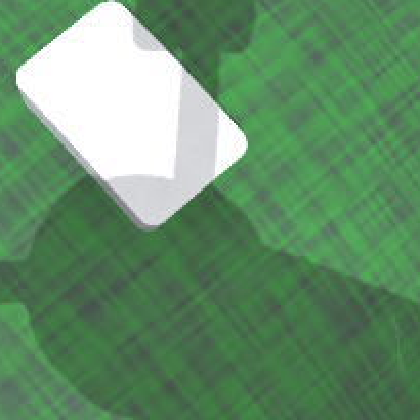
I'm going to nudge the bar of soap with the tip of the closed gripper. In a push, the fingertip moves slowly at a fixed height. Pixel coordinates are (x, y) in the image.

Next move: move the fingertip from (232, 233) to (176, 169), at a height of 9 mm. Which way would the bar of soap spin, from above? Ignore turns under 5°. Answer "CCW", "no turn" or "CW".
no turn
